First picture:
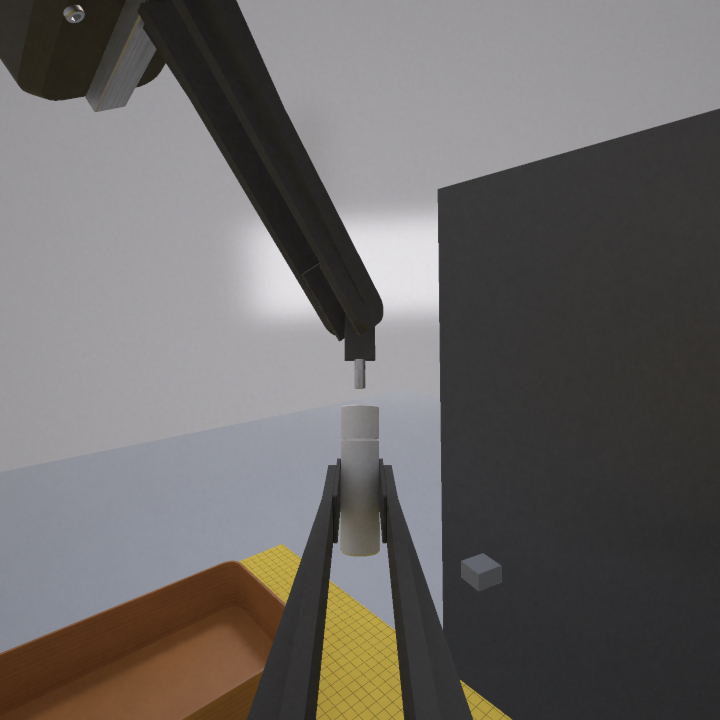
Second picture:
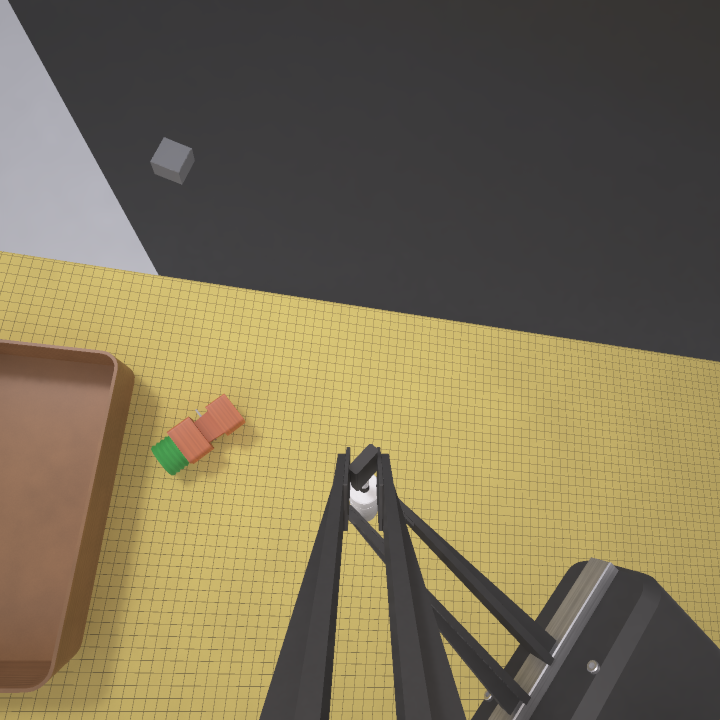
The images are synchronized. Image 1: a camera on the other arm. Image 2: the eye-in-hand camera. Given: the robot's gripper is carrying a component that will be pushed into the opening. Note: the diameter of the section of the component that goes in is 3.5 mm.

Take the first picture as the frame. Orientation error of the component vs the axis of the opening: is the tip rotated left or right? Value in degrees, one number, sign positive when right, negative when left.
0.1
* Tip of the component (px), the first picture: [359, 388]
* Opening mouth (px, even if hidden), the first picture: [359, 406]
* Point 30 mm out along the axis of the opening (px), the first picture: [359, 315]
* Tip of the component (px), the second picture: [364, 483]
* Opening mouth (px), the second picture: [364, 487]
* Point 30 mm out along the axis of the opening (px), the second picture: [364, 466]
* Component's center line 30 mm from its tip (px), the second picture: [363, 461]
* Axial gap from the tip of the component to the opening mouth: 6 mm
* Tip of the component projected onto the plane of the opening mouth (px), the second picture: [364, 487]
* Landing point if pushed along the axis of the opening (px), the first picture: [359, 406]
